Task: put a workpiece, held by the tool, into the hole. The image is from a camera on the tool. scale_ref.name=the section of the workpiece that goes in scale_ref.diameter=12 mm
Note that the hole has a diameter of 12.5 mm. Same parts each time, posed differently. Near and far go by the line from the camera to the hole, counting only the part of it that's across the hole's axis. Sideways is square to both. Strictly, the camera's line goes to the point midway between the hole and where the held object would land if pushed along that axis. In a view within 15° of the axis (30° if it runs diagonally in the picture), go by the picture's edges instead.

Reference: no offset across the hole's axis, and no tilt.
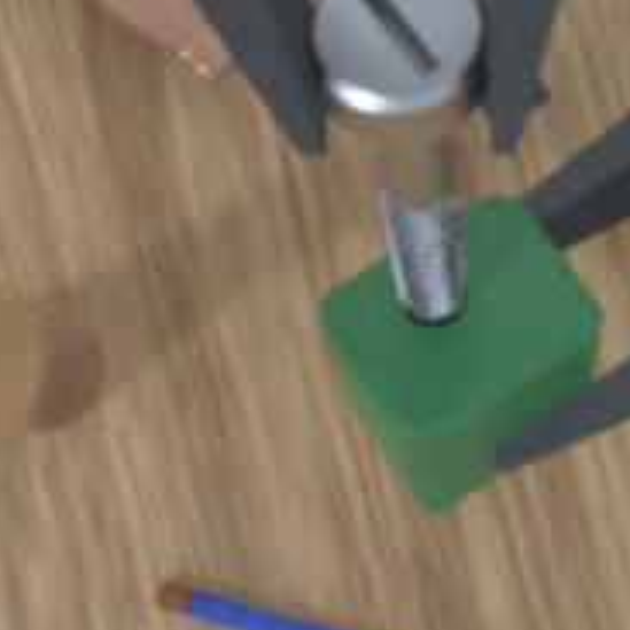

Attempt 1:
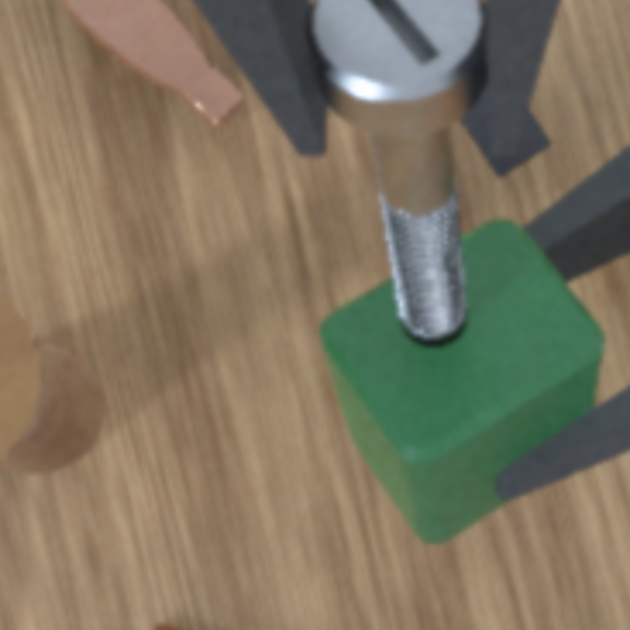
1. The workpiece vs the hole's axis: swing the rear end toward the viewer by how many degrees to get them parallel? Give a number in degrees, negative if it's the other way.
0.0
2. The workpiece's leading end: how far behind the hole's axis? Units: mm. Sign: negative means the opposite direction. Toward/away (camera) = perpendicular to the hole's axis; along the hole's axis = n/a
-0.2
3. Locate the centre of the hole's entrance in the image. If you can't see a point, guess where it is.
(434, 317)
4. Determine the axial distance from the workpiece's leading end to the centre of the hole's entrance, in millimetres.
3.7 mm

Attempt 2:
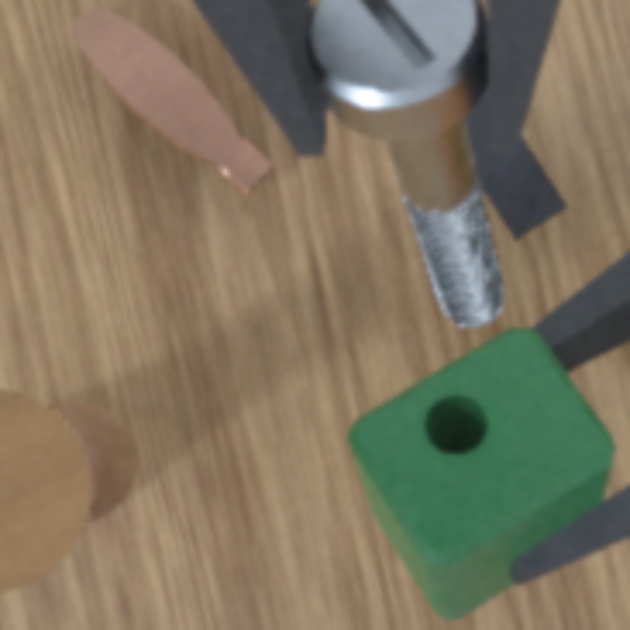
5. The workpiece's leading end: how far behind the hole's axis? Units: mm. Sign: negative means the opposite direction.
+13.8
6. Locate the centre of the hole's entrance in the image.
(456, 424)
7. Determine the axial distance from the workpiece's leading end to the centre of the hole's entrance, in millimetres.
26.1 mm

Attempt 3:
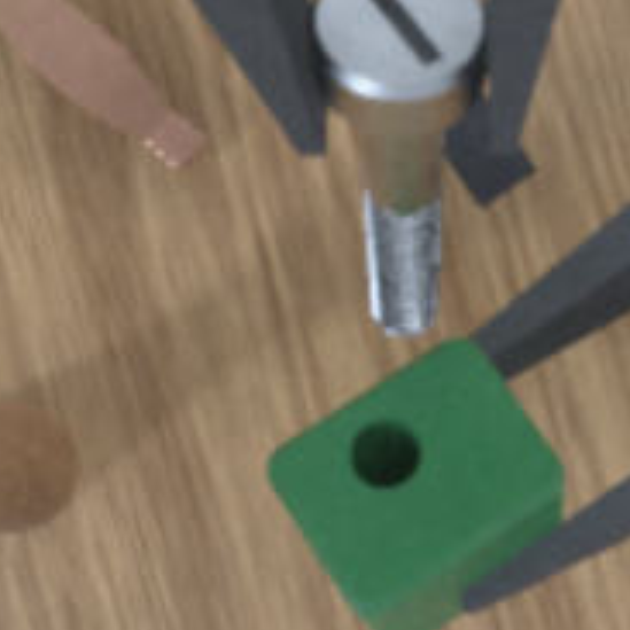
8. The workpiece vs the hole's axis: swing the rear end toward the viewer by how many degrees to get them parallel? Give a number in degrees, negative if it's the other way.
+3.5
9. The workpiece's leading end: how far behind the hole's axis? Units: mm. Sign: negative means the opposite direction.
+23.8
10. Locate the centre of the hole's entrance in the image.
(385, 453)
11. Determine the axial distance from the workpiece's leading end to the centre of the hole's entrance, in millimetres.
1.1 mm

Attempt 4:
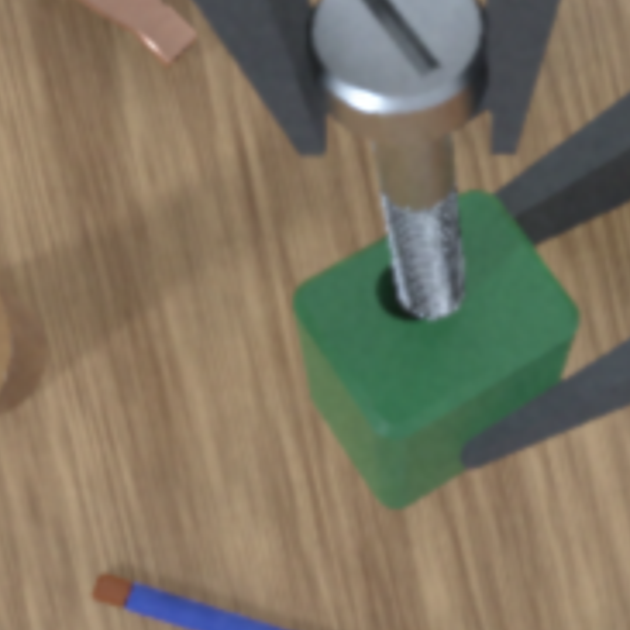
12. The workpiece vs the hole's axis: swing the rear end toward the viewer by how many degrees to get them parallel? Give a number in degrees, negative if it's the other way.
-0.1
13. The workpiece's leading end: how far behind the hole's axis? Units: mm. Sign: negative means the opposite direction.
-0.1
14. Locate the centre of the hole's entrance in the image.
(410, 289)
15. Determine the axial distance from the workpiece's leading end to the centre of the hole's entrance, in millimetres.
0.6 mm

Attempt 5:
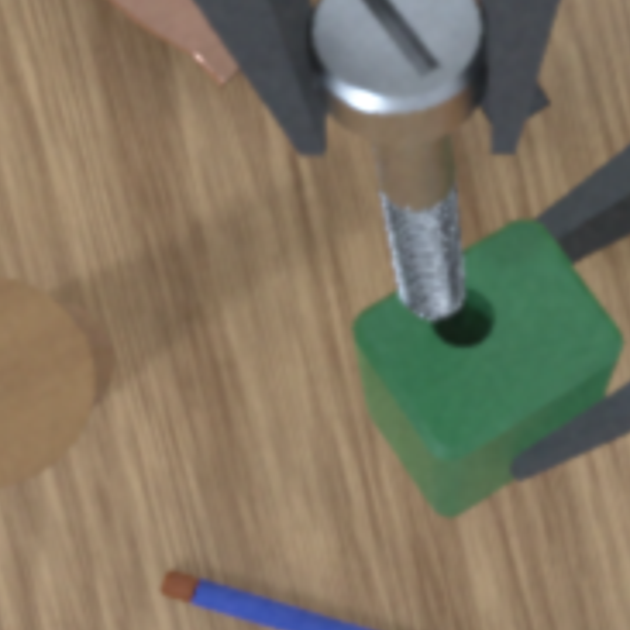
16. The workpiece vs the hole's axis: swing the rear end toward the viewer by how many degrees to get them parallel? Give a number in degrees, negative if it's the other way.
+1.8
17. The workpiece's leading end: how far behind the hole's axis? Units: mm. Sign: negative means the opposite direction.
-0.2
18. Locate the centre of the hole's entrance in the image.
(462, 317)
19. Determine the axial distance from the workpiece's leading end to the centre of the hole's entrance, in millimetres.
13.8 mm

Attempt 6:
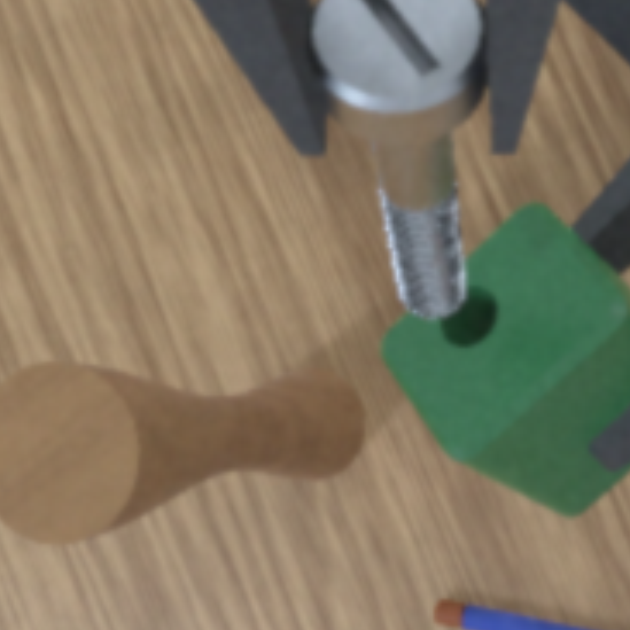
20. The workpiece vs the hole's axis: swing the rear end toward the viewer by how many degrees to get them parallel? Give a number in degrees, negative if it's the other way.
-20.8
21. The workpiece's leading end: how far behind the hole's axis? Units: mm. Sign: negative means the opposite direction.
0.0
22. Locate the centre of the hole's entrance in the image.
(469, 316)
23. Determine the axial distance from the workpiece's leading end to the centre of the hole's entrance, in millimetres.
13.5 mm

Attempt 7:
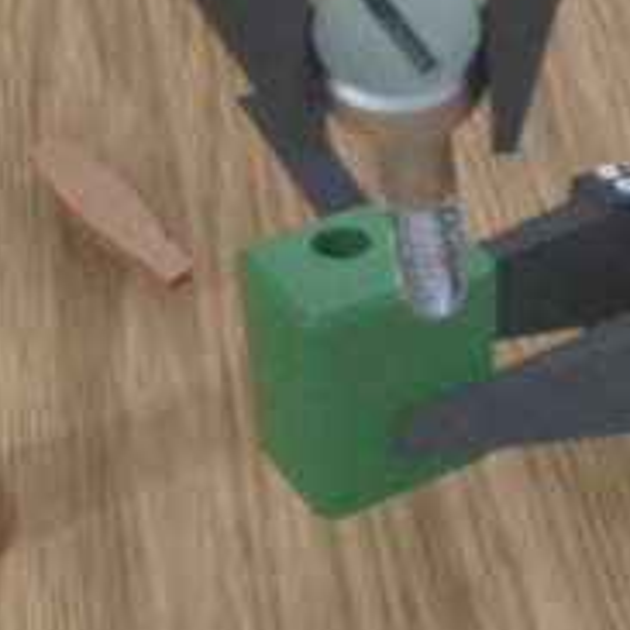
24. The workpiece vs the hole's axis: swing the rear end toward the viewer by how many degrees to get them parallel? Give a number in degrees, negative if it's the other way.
-32.2
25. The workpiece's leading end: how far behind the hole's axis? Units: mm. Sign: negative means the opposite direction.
-29.6
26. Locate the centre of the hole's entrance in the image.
(341, 242)
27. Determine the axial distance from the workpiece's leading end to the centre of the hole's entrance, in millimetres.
7.4 mm
